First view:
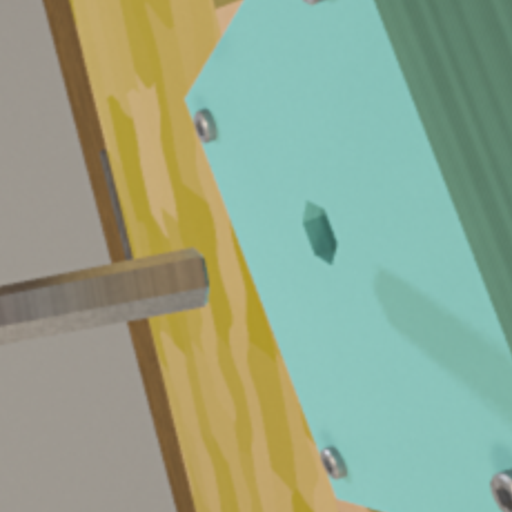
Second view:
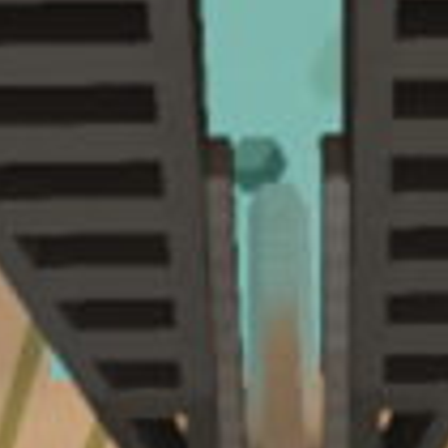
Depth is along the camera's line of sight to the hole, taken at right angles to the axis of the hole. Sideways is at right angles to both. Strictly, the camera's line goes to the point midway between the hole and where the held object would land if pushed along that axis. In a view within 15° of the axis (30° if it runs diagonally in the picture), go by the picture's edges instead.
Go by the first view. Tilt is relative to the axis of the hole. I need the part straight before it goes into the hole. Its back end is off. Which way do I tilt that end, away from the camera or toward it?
Toward the camera.
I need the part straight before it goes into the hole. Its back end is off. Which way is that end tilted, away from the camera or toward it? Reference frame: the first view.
Away from the camera.
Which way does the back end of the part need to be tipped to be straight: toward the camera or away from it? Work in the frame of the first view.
The back end needs to be tipped toward the camera.
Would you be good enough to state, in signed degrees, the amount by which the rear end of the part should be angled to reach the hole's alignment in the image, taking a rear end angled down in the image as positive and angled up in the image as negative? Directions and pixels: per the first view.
+10°
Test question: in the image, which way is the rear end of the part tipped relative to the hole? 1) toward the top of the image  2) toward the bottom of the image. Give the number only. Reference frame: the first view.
1
